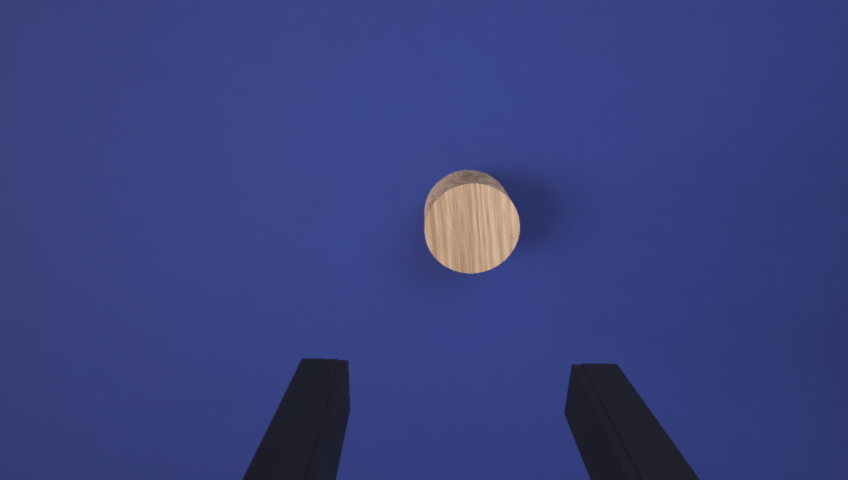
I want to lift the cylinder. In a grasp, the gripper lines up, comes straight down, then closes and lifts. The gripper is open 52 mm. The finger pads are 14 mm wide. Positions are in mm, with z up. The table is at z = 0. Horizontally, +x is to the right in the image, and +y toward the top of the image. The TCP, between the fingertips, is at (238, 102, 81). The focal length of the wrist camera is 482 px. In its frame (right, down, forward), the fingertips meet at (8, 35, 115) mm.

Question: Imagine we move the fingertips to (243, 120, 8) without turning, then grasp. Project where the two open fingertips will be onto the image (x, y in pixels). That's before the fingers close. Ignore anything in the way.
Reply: (389, 218) and (531, 221)

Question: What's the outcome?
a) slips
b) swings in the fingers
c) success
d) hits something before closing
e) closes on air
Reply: c

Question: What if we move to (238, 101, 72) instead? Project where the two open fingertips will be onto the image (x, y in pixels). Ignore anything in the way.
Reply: (355, 367) and (556, 370)

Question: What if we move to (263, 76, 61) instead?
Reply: (449, 415) and (624, 418)

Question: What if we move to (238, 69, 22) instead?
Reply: (376, 358) and (514, 360)

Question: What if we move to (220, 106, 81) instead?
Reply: (275, 370) and (496, 374)

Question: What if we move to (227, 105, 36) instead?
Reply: (335, 288) and (495, 291)
